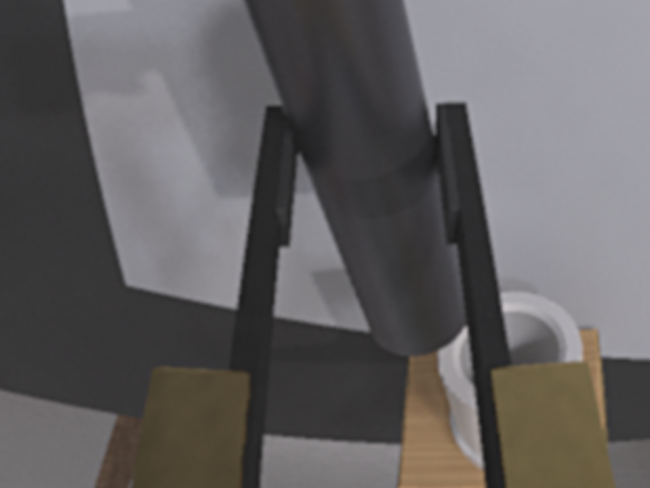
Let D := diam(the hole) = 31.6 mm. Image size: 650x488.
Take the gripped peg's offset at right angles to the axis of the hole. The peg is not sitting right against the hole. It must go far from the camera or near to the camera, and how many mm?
Far from the camera, by 4.7 mm.
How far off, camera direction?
4.7 mm too close to the camera.
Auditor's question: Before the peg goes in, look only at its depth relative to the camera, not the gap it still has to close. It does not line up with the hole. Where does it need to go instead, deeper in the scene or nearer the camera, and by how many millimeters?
Deeper in the scene, 4.7 mm
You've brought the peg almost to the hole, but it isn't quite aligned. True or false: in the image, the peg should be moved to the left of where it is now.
False
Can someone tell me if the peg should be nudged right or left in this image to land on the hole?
It should be nudged right.
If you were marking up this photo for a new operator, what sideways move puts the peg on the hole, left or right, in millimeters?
Right, 22.8 mm
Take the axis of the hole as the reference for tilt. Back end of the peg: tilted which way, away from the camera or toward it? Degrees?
Away from the camera, 2°
